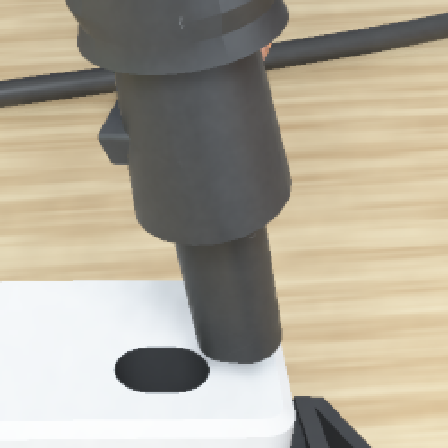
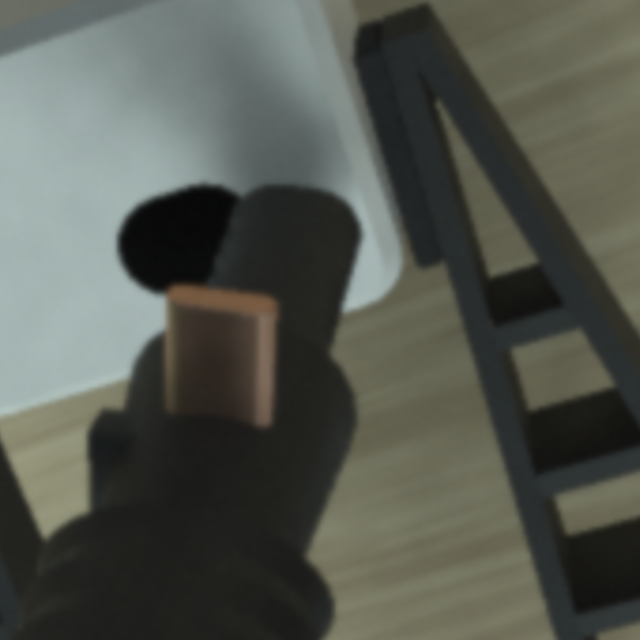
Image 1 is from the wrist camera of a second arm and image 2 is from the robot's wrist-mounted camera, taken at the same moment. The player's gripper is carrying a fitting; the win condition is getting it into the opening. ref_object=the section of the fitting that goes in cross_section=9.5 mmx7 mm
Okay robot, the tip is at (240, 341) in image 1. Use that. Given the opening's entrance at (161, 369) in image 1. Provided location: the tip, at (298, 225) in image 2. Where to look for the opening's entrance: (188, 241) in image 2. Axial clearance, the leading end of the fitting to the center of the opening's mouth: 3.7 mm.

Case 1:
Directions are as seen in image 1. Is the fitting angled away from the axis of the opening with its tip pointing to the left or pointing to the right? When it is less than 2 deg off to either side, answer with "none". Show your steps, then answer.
Tip at (240, 341)
30 mm back along its center line: (194, 105)
If it were straight, that would be at (265, 80)
The difference has a component of 69.4 px to the left
At about 11.01 px/mm, that's 69.4 / 11.01 = 6.3 mm
Its back end leans asin(6.3 / 30) = 12° that way, so its tip points to the right
Final answer: Right

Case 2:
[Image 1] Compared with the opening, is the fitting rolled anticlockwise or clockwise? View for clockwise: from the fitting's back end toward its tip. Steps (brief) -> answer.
Across its tip, its midline runs from (201, 337) to (279, 344)
Matched to the opening, that would run from (200, 348) to (280, 333)
So it's rolled about 21° clockwise
Final answer: Clockwise

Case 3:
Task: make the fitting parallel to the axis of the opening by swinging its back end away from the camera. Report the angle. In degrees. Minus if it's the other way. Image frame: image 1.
7

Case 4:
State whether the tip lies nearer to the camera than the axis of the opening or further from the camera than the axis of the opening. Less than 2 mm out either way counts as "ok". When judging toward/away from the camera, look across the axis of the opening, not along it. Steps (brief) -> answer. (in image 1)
Image 1: tip at (240, 341), opening at (161, 369)
Image 2: tip at (298, 225), opening at (188, 241)
Let g be the gap along the axis, d the offset away from image 1's camera, and s the offset to the right in image 1
s ≈ 8.5 mm
In image 1 it looks 3.4 mm out along the axis: 0.78 g + 0.63 d - 0.03 s = 3.4
In image 2 it looks -1.7 mm out along the axis: 0.45 g - 0.85 d - 0.27 s = -1.7
Solving: g = 3.7 mm, d = 1.2 mm
Final answer: ok
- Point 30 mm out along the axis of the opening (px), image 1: (171, 120)
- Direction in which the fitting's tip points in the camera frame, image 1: [0.23, 0.63, 0.75]
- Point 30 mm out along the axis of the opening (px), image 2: (169, 456)
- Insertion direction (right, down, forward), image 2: [0.08, -0.64, 0.77]
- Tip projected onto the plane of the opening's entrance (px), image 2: (298, 201)
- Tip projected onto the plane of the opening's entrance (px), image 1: (237, 367)
